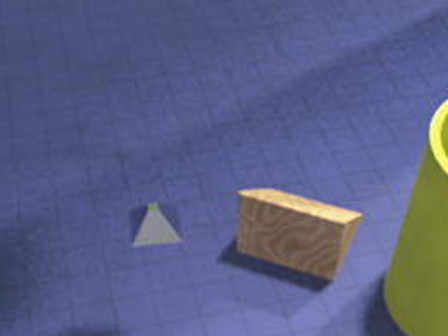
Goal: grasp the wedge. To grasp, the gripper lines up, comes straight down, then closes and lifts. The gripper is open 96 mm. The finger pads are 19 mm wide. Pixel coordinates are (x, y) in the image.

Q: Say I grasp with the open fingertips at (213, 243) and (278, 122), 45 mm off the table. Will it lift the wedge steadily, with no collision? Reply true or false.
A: false
